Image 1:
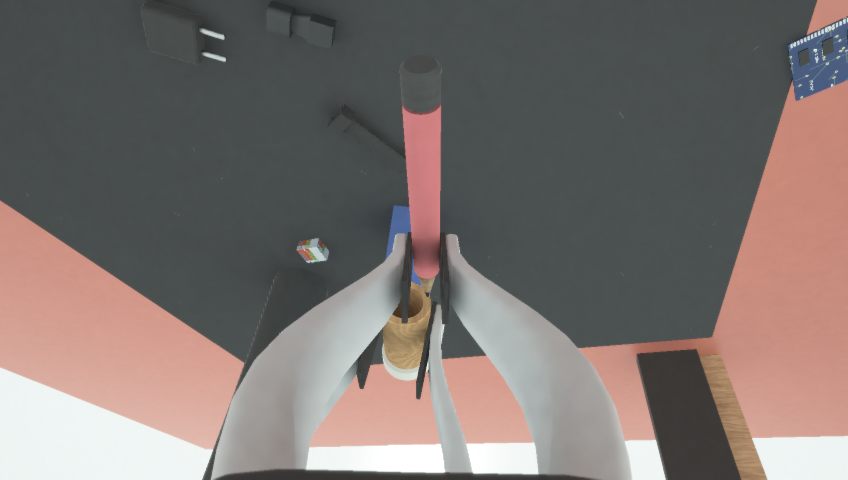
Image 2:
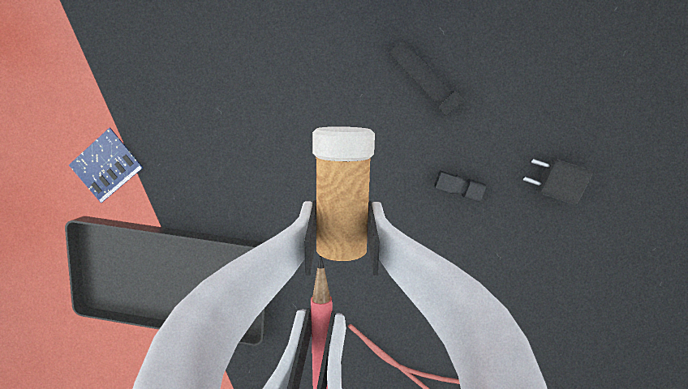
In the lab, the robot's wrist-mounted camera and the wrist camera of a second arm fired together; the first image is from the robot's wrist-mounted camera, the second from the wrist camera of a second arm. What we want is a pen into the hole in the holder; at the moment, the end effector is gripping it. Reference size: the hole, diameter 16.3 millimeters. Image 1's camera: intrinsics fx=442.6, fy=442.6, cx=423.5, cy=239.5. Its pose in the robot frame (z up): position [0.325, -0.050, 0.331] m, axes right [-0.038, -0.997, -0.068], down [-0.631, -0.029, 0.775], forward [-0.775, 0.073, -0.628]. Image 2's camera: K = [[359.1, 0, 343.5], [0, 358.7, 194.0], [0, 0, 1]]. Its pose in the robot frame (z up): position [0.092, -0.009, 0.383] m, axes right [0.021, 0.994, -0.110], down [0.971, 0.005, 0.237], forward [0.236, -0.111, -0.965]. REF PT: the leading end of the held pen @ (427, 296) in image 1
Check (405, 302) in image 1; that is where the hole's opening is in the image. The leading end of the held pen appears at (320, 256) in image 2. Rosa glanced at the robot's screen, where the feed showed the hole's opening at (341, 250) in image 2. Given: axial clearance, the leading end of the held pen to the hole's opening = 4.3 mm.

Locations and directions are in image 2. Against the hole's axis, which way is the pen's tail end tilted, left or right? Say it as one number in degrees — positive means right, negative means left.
1
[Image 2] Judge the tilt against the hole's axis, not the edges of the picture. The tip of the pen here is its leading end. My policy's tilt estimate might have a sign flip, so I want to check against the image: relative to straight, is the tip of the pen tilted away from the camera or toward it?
The tip is tilted away from the camera.
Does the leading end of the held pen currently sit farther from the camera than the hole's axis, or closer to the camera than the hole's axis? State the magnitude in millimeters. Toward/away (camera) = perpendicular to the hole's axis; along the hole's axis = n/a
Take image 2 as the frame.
2.5 mm farther
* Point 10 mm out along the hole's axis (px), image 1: (404, 289)
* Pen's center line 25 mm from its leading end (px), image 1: (426, 263)
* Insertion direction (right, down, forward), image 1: [-0.01, 0.65, 0.76]
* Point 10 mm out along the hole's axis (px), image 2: (341, 269)
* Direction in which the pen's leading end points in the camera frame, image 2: [0.00, -0.98, -0.22]
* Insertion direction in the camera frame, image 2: [0.02, -0.96, -0.27]
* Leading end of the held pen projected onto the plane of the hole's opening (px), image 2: (320, 247)
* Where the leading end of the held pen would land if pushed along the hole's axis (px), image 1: (427, 301)
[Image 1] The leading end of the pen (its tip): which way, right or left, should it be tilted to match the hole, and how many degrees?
Left, 2°
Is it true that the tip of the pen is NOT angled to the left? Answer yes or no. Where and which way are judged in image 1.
yes
